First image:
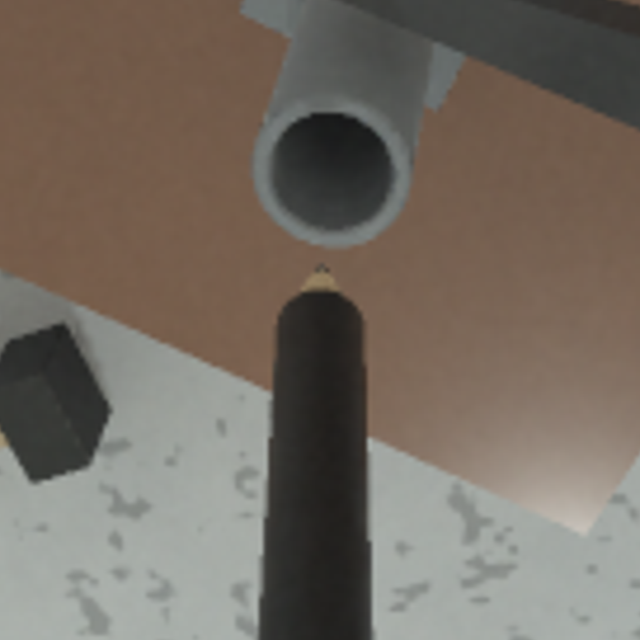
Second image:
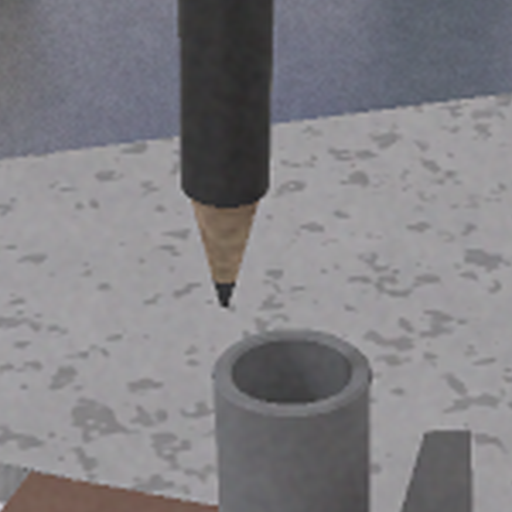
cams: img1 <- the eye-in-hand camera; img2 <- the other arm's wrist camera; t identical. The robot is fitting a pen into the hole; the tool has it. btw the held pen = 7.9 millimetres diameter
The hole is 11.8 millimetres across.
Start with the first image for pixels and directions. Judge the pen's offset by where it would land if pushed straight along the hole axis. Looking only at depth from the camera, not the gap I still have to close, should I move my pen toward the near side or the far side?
Toward the near side.
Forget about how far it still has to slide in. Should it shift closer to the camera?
Yes
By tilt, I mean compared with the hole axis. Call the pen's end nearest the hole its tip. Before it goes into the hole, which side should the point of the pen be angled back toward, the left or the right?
It should be angled back toward the right.
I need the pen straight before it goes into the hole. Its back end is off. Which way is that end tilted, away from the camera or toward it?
Toward the camera.
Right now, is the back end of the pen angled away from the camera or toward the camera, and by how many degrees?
Toward the camera, 3 degrees
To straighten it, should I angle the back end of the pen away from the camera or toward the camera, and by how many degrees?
Away from the camera, 3 degrees
